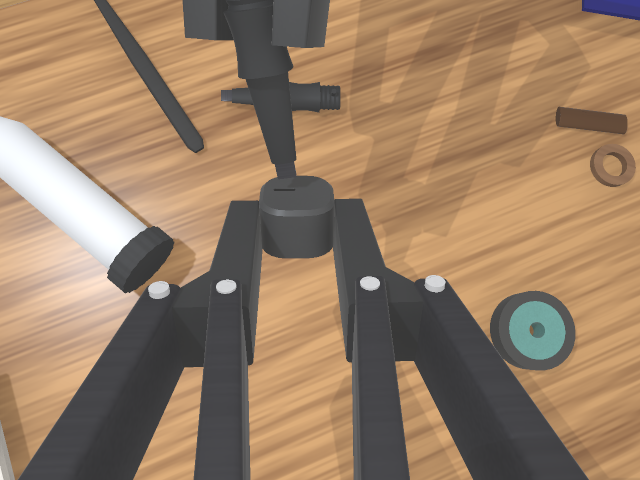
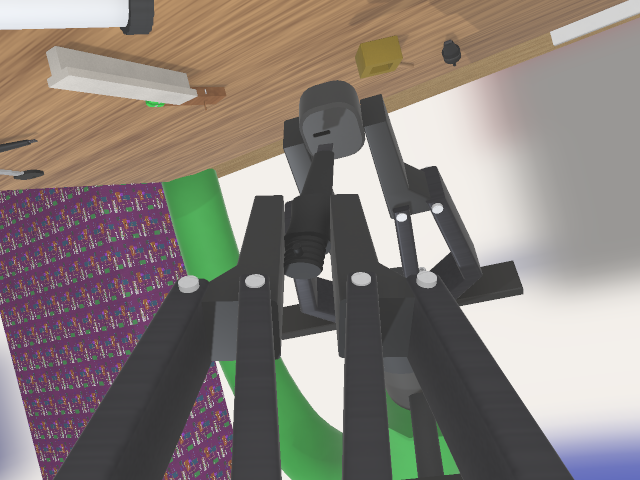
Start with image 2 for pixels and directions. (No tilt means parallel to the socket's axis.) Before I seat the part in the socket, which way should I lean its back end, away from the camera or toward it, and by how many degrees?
Toward the camera, by 2 degrees.
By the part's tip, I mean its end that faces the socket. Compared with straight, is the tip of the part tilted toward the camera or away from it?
The tip is tilted 2° toward the camera.
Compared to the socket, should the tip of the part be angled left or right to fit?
Left.
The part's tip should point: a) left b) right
a
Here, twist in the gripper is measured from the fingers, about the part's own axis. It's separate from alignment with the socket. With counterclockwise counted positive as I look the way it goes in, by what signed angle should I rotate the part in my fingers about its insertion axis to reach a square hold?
-15°
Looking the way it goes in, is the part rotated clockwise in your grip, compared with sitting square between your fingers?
No
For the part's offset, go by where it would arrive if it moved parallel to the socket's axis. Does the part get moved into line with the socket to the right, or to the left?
left
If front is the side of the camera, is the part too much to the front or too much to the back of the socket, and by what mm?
Too much to the back, 1.4 mm.
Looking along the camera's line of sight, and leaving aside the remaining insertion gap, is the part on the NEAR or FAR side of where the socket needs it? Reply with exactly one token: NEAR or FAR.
FAR
